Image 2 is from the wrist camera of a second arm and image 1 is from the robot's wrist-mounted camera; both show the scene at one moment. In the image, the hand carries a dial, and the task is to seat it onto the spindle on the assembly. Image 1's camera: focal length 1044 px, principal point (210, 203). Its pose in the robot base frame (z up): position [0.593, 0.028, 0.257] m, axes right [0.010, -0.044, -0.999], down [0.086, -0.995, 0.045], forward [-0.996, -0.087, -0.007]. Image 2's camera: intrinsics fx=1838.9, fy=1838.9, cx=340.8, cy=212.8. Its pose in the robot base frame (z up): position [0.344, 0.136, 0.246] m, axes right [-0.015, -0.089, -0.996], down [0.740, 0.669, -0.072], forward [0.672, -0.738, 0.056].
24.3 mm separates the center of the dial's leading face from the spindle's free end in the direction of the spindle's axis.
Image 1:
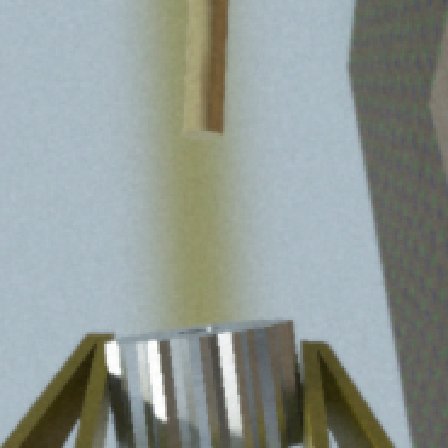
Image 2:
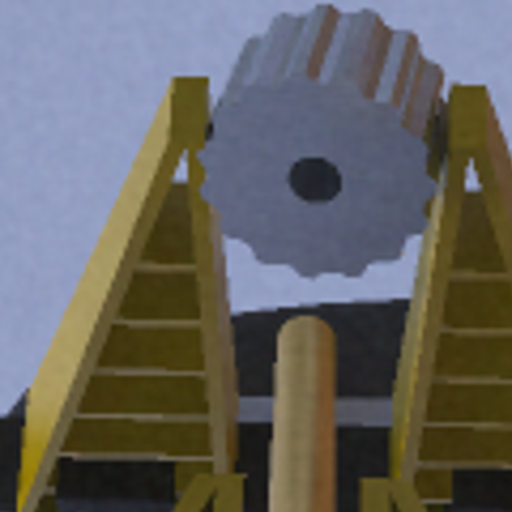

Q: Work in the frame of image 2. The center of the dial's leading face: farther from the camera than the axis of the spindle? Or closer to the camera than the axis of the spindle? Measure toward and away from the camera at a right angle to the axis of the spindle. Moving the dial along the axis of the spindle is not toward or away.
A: closer
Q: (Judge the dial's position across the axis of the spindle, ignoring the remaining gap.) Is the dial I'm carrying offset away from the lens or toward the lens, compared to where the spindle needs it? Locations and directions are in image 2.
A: It's offset toward the lens.
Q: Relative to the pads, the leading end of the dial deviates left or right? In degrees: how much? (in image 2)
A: 9° left
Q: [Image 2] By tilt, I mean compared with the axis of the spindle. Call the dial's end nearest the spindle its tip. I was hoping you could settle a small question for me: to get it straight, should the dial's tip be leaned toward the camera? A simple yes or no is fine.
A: Yes
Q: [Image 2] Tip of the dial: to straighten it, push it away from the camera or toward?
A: Toward
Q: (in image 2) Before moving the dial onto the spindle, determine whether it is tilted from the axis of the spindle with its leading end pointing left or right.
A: left
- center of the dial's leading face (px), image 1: (198, 330)
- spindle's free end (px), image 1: (203, 135)
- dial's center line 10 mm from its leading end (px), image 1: (208, 410)
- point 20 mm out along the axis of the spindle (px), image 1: (196, 293)
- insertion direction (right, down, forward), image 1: [0.04, -0.98, 0.19]
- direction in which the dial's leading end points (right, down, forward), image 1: [-0.12, -0.99, 0.06]
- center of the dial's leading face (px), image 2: (315, 180)
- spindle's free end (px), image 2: (306, 341)
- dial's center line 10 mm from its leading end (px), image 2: (331, 128)
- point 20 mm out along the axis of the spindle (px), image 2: (309, 237)
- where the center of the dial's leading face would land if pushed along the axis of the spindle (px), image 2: (312, 300)
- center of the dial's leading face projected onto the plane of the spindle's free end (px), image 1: (206, 143)
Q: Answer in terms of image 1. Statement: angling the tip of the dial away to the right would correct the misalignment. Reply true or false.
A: true
